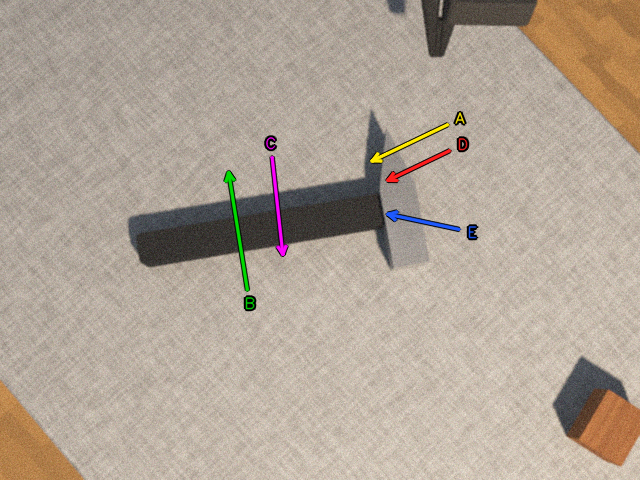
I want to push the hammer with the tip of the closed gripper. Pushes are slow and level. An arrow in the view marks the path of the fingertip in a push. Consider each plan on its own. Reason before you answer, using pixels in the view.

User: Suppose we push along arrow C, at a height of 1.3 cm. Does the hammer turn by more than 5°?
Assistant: Center of mass: (385, 213)
Path: (272, 157) to (282, 254)
Looking along the push, its line passes 8.5 cm right of the center of mass.
Pushing on the right turns it counterclockwise.
Answer: Yes.

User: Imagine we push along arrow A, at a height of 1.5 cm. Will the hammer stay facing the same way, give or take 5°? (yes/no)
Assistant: Center of mass: (385, 213)
Path: (447, 124) to (372, 160)
Looking along the push, its line passes 4.3 cm right of the center of mass.
Pushing on the right turns it counterclockwise.
Answer: no

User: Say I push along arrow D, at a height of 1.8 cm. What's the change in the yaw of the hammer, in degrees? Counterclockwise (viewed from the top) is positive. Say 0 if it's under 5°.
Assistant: Center of mass: (385, 213)
Path: (449, 150) to (388, 180)
Looking along the push, its line passes 2.3 cm right of the center of mass.
Pushing on the right turns it counterclockwise.
Answer: 17
